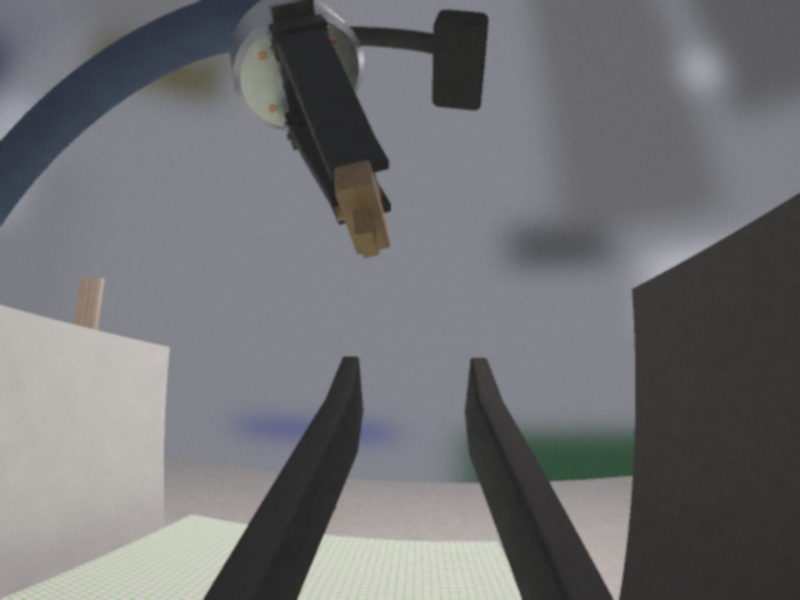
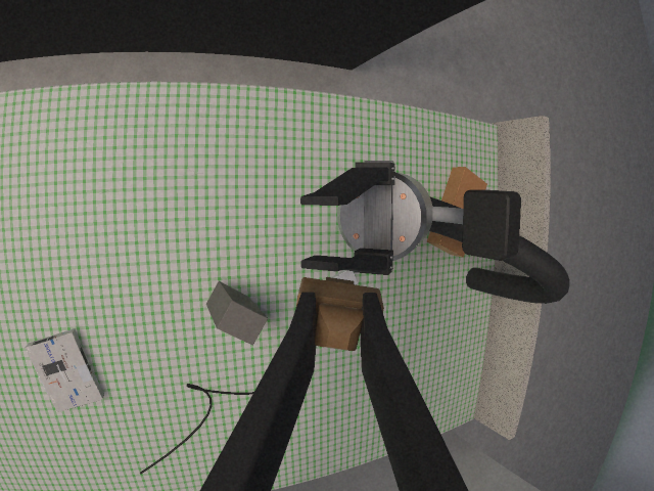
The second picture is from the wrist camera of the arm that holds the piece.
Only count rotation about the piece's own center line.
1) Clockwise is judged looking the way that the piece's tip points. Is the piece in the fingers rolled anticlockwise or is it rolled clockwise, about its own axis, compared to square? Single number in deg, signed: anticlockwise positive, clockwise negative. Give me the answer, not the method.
-9
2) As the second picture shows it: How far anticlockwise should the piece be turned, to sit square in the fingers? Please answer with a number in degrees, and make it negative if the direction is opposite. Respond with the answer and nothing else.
+9
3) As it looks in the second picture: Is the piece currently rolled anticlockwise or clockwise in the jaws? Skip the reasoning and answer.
clockwise
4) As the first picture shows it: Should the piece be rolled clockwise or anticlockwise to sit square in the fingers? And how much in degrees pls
clockwise, 9°
